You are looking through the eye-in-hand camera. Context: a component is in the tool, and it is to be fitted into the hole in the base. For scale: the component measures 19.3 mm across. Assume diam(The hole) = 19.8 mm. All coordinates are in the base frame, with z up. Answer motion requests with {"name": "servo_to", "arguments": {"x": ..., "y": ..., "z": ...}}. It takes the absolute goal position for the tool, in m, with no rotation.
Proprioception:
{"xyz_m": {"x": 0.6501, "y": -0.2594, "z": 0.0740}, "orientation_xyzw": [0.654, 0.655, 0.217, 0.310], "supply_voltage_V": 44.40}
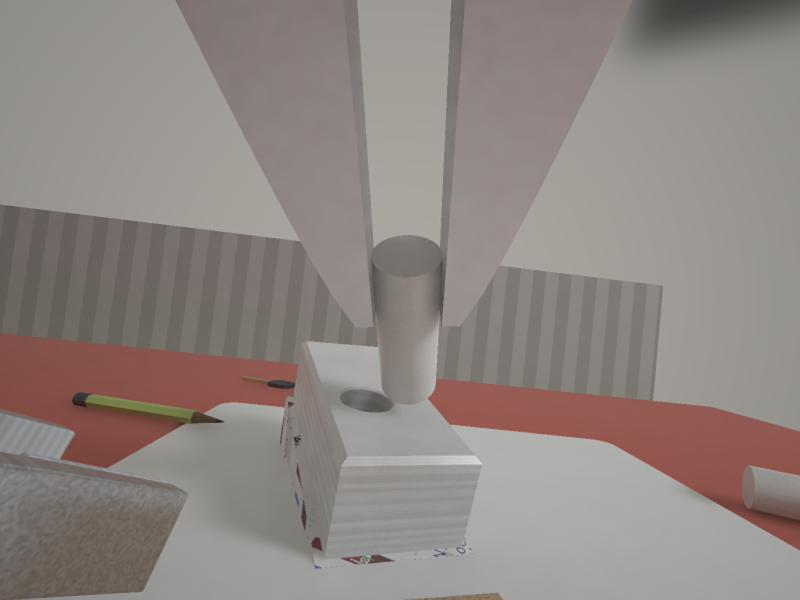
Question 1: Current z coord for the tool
0.0740 m
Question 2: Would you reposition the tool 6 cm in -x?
{"name": "servo_to", "arguments": {"x": 0.5901, "y": -0.2594, "z": 0.0740}}
